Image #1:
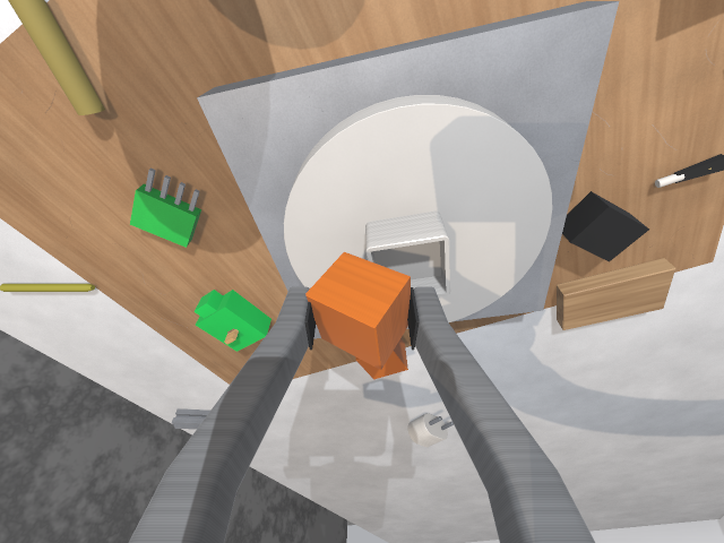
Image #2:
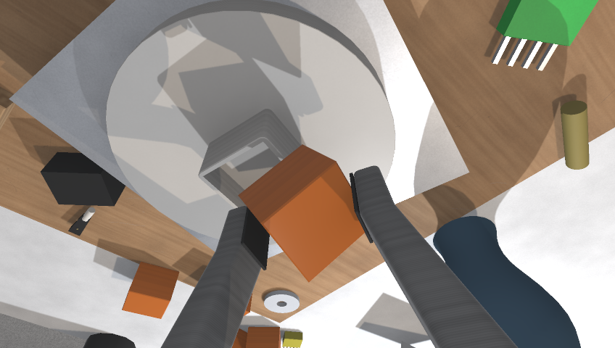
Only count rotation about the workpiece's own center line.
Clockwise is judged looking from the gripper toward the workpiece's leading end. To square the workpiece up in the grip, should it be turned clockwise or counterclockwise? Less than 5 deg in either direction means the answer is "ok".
Clockwise

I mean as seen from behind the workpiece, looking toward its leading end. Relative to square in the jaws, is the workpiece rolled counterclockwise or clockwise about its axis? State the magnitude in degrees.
7.0 deg counterclockwise

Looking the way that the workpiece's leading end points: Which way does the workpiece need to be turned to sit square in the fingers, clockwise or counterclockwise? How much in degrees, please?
7.0 deg clockwise

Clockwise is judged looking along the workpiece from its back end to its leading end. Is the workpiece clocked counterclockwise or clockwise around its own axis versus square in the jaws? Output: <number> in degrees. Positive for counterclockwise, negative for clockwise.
7.0
